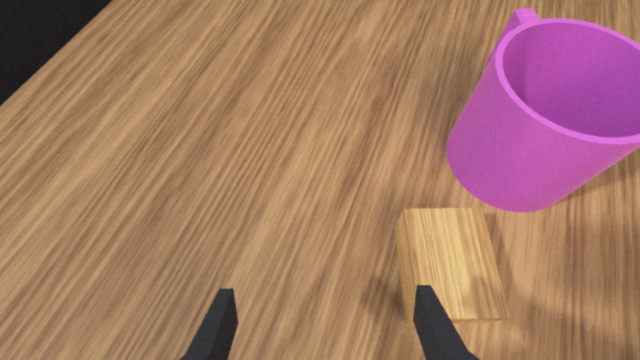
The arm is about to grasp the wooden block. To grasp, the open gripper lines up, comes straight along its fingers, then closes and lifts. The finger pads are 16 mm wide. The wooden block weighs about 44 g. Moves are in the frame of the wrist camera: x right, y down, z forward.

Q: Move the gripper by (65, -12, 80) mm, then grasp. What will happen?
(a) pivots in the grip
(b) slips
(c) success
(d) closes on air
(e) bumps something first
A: c

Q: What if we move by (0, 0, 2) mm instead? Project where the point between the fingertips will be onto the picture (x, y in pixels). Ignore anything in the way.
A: (325, 302)

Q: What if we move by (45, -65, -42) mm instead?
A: (530, 80)
